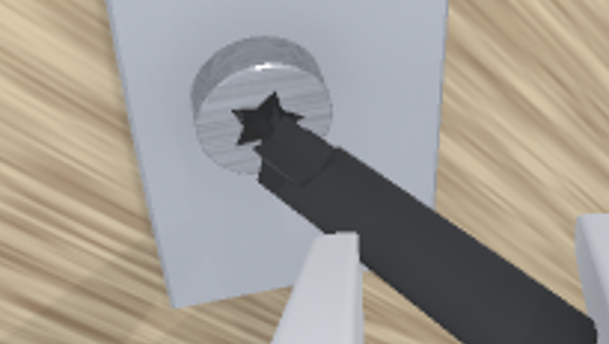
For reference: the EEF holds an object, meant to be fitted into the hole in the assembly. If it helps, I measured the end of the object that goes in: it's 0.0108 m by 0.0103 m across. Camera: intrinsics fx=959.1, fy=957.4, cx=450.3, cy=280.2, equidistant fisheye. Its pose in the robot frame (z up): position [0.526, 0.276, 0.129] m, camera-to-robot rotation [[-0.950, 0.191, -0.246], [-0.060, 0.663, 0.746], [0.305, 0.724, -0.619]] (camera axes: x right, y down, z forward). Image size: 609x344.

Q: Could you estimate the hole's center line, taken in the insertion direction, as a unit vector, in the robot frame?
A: [0.00, 0.00, -1.00]
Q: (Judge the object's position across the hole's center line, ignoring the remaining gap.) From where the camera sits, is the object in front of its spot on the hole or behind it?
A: in front
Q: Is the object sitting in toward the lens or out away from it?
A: in
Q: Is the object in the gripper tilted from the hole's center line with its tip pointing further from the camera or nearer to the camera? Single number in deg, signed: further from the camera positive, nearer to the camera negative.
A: -7
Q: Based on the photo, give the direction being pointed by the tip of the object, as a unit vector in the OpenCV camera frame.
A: [-0.74, -0.55, 0.39]
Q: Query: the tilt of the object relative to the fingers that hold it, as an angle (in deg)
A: 45
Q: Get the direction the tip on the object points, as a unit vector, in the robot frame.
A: [0.50, -0.03, -0.86]
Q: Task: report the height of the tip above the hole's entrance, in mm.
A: 12
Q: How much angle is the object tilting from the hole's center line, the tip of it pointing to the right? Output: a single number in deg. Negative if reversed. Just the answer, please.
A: -30
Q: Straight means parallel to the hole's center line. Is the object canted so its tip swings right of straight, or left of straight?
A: Left
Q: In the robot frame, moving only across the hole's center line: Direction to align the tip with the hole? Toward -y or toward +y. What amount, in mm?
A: 4 mm +y
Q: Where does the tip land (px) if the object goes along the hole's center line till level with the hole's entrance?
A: (264, 100)
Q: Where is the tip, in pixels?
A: (278, 148)
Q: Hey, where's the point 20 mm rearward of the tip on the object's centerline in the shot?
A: (376, 220)
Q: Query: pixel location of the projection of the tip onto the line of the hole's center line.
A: (278, 171)
